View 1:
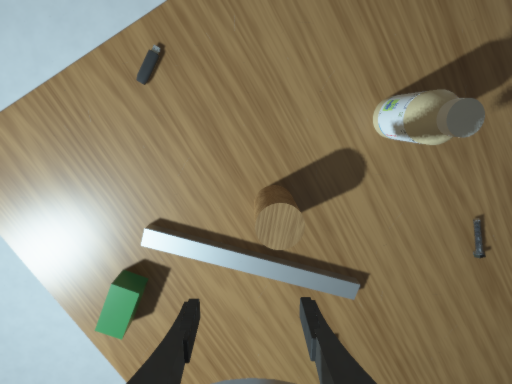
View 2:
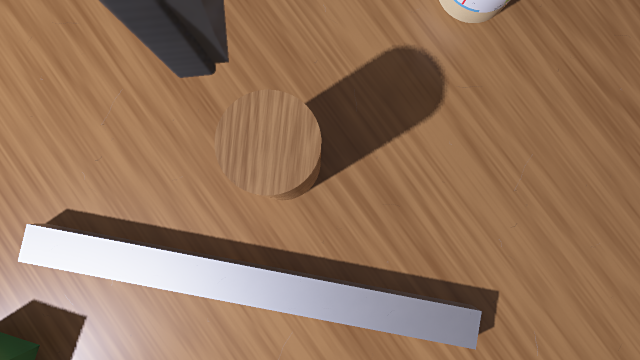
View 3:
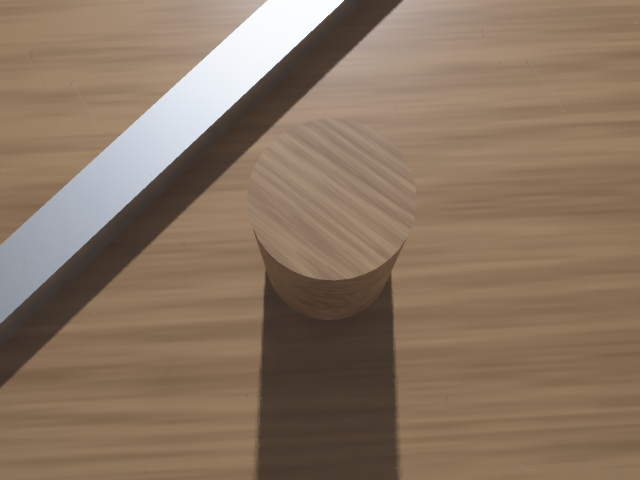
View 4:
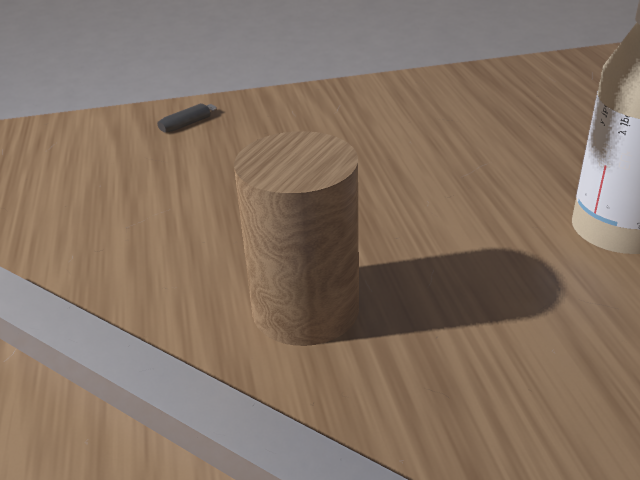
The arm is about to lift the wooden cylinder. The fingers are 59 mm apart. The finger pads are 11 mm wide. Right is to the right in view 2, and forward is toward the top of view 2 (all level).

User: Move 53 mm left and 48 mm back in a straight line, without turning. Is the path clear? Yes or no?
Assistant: Yes
